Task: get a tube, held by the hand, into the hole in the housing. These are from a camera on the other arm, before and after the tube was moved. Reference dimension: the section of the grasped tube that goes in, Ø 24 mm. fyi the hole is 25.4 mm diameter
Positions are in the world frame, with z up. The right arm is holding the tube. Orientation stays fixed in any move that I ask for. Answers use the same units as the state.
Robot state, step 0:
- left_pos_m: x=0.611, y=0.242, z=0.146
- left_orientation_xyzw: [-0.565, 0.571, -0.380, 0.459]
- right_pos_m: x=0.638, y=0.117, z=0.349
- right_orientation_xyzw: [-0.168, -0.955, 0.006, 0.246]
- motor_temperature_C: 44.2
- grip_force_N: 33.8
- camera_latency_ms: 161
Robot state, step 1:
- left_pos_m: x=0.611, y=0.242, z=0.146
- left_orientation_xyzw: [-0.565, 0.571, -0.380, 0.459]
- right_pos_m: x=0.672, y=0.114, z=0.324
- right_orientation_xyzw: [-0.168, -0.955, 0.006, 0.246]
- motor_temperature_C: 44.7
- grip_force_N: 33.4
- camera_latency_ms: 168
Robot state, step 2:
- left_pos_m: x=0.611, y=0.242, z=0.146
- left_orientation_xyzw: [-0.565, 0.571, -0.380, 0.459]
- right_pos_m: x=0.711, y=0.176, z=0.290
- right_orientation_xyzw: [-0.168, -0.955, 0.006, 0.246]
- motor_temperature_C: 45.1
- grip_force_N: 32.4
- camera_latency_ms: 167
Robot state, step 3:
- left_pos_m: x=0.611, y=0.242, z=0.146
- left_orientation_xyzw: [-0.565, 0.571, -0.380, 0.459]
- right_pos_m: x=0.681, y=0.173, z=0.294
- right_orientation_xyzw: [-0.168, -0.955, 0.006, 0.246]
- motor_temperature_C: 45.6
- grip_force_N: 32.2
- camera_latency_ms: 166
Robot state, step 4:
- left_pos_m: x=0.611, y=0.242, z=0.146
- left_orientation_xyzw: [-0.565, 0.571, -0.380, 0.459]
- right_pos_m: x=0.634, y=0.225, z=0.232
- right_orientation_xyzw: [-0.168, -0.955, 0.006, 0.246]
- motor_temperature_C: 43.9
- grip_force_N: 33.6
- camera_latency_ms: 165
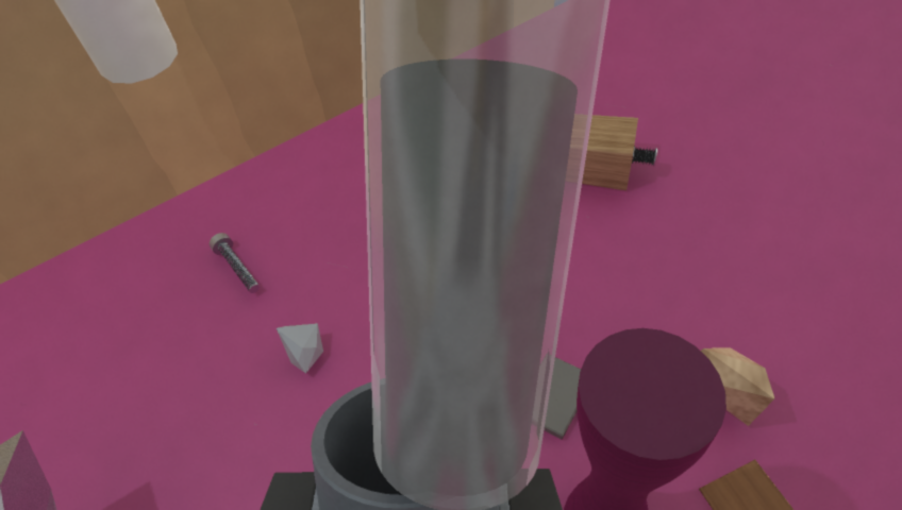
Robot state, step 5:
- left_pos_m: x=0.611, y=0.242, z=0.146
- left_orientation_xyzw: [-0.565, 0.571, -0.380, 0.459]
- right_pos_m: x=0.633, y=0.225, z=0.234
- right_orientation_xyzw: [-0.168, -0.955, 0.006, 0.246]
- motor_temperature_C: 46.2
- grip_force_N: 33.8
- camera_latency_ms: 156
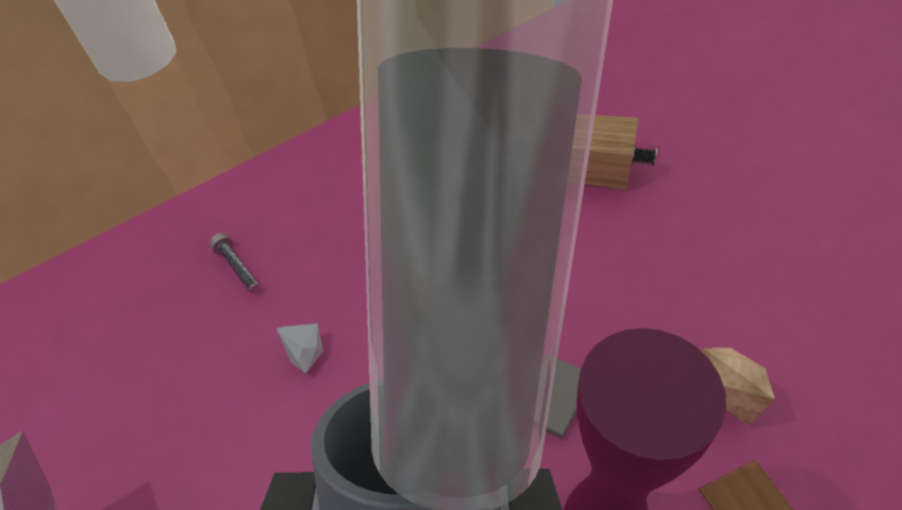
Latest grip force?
33.8 N
